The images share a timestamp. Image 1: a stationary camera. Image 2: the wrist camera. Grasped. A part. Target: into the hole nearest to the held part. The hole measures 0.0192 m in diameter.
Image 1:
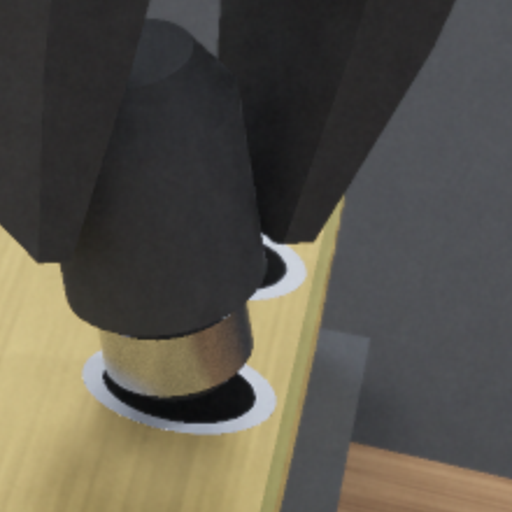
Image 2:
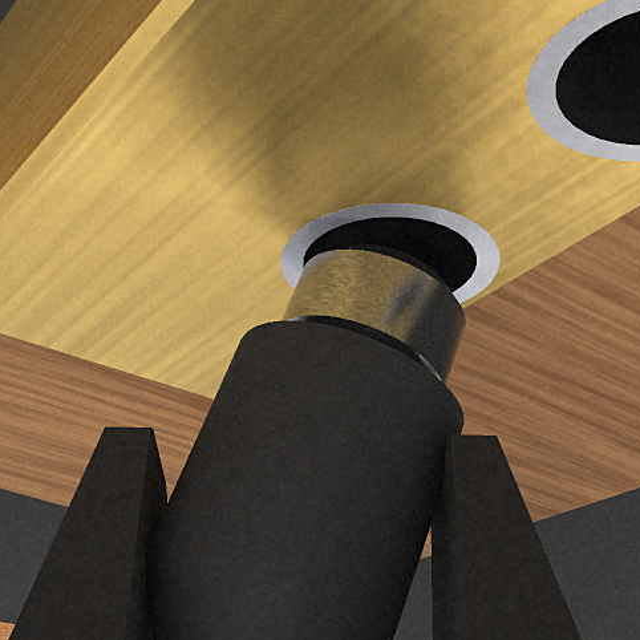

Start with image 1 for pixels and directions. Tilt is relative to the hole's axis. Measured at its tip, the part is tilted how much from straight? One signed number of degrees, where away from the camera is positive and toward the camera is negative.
+10°
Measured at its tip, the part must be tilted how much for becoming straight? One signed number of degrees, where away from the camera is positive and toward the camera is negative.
-10°
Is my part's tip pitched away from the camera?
Yes.
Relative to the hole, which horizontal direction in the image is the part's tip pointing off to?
Right
